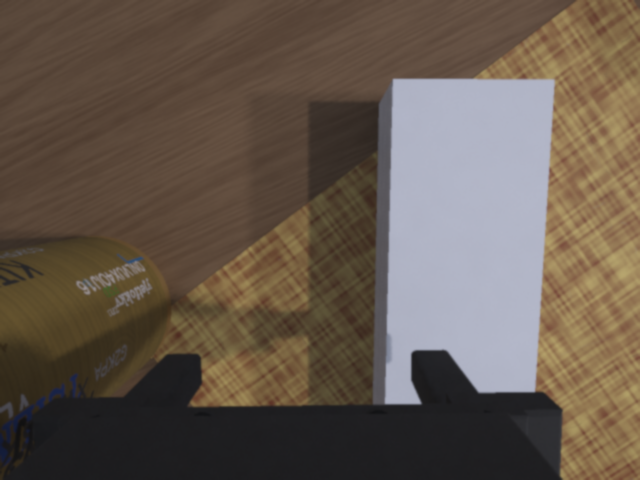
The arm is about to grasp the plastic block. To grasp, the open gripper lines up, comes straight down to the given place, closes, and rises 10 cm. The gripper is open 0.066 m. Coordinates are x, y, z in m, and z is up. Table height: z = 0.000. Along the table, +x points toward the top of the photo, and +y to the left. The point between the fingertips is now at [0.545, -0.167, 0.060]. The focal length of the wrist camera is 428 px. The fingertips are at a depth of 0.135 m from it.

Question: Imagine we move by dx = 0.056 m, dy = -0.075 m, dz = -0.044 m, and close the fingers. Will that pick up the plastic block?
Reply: No
